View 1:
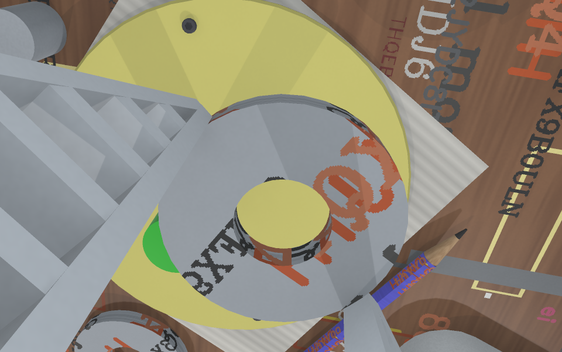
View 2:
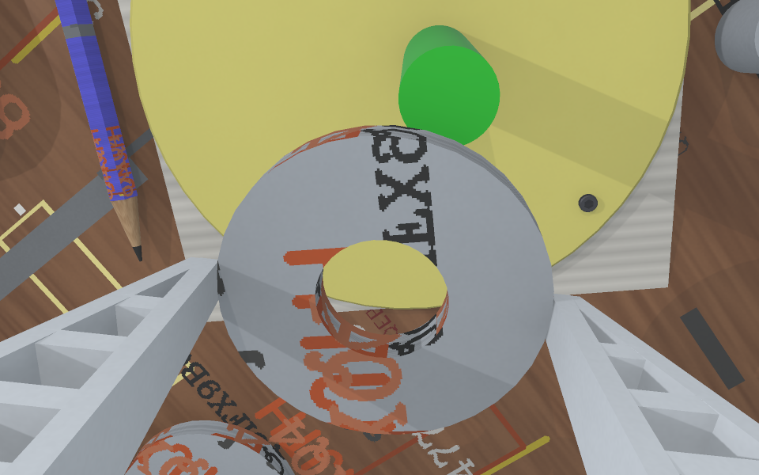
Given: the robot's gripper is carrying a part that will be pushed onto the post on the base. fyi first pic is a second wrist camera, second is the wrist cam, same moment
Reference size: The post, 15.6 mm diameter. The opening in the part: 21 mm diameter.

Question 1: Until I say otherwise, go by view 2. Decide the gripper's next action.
Swing the part's tail end 2 degrees right, pivoting on its leading end. Move the part 10.5 mm right and 29.1 mm toward the camera. Then slide it straight on.
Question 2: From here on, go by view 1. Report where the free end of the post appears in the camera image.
[173, 246]
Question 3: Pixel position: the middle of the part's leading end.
[283, 209]
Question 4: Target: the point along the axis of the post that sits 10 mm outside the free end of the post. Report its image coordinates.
[161, 269]
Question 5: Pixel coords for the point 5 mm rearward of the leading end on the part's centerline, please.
[282, 220]
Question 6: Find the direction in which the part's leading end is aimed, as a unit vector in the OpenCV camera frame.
[0.02, -0.41, 0.91]
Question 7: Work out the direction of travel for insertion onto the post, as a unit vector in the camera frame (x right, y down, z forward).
[0.05, -0.39, 0.92]
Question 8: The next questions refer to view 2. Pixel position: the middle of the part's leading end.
[384, 280]
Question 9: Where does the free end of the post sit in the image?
[448, 98]
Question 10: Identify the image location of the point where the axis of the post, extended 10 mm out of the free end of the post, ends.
[452, 111]
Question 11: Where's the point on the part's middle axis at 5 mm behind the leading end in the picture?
[382, 295]
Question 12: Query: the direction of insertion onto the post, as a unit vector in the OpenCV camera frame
[0.05, -0.39, 0.92]
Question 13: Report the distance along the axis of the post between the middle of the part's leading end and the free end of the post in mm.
4.8 mm
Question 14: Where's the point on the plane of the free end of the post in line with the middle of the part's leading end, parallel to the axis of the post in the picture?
[386, 268]
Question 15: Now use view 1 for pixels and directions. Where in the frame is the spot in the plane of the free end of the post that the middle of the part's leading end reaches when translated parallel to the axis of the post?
[284, 199]
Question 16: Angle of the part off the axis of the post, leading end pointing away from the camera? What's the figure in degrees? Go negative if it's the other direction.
0
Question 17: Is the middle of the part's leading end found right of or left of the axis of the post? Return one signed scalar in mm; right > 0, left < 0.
21.8
